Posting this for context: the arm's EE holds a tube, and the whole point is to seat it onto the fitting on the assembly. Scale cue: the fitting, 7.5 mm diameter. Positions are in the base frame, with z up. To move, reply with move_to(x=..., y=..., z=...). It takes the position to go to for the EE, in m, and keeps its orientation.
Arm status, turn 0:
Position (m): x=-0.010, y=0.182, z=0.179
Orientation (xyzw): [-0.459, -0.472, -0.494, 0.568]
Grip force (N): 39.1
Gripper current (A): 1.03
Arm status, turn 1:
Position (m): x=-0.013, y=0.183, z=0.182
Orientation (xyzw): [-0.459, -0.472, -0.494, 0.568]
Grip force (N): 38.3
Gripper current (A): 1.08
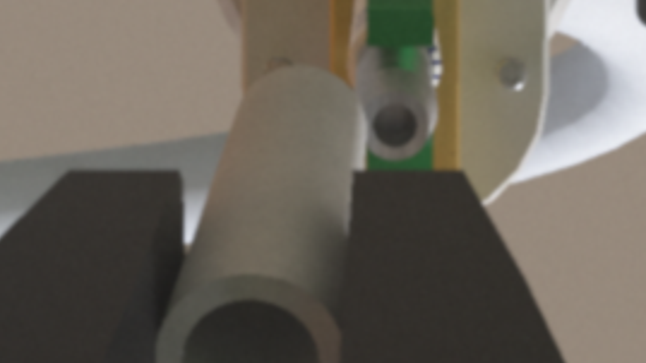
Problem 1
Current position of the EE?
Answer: x=-0.013, y=0.183, z=0.182
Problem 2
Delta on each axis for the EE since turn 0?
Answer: x=-0.003, y=0.001, z=0.003
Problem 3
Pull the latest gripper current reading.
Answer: 1.08 A
